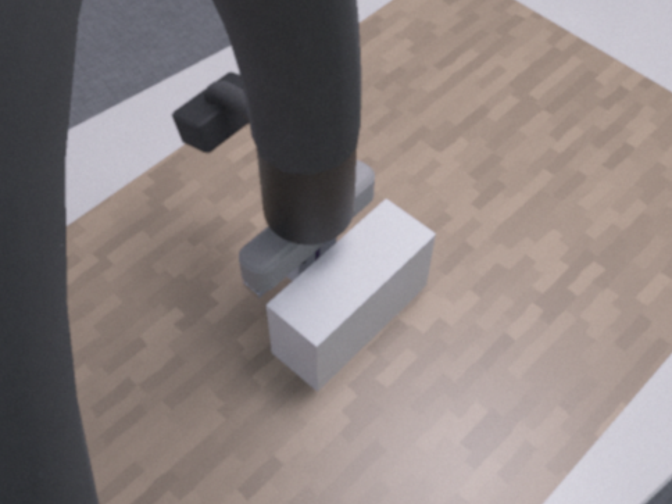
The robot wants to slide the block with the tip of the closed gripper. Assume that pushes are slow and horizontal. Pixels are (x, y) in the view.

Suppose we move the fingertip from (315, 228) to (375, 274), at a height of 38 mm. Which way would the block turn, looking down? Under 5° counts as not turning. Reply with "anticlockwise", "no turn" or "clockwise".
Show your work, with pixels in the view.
In the view, it goes mostly right.
The center of mass is at (352, 294). Projected to the push's height, it's at (352, 289).
The push's line passes above the center of mass.
Pushing right, above the center of mass, turns it clockwise.
Answer: clockwise
